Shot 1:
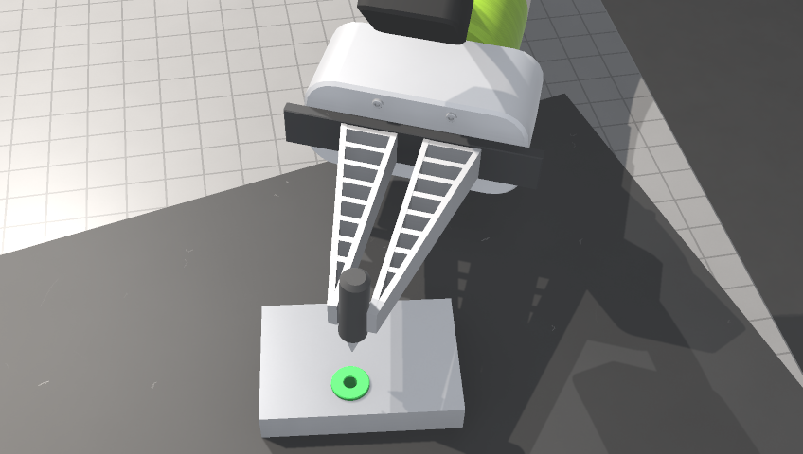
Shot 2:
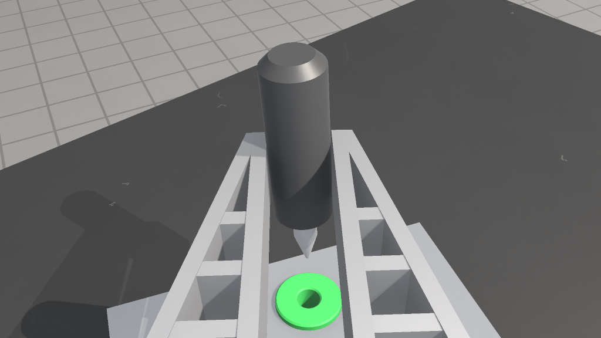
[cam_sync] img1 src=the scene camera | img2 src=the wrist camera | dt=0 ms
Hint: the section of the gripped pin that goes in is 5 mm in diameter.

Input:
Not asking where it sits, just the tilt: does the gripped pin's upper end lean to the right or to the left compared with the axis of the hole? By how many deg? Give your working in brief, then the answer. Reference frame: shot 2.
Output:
Tip at (307, 257)
50 mm back along its center line: (292, 59)
If it were straight, that would be at (302, 59)
The difference has a component of 10.5 px to the left
At about 5.93 px/mm, that's 10.5 / 5.93 = 1.8 mm
Its upper end leans asin(1.8 / 50) = 2° that way, so its tip points to the right
Answer: 2 degrees left
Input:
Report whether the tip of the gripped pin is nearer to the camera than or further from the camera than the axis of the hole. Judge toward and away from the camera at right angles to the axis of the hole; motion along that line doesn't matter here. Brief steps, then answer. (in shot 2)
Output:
Shot 2: tip at (307, 257), hole at (308, 297)
Shot 1: tip at (352, 351), hole at (350, 382)
Let g be the gap along the axis, d the offset away from shot 2's camera, and s the offset to the right in shot 2
s ≈ 0.0 mm
In shot 2 it looks 8.9 mm out along the axis: 0.61 g + 0.79 d = 8.9
In shot 1 it looks 12.8 mm out along the axis: 0.53 g - 0.81 d + 0.25 s = 12.8
Solving: g = 19.0 mm, d = -3.4 mm
Answer: Nearer
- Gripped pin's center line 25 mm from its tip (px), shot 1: (353, 316)
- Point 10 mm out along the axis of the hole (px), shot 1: (350, 369)
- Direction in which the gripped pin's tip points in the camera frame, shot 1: [-0.06, 0.65, 0.76]
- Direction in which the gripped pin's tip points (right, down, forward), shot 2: [0.06, 0.76, 0.64]
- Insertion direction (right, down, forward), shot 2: [0.02, 0.76, 0.64]
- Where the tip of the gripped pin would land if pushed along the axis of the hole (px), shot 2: (308, 308)
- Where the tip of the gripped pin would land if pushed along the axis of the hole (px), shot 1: (352, 375)
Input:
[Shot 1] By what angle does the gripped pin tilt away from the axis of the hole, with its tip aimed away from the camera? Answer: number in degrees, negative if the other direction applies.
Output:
+1
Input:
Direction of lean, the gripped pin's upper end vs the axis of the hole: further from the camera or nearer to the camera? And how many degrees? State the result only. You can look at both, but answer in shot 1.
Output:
1 degree nearer
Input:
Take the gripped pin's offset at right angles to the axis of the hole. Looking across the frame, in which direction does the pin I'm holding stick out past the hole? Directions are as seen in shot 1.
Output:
To the right.
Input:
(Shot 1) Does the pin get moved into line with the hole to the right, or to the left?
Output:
left
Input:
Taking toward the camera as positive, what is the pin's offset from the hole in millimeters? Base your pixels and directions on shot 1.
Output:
-3.2 mm
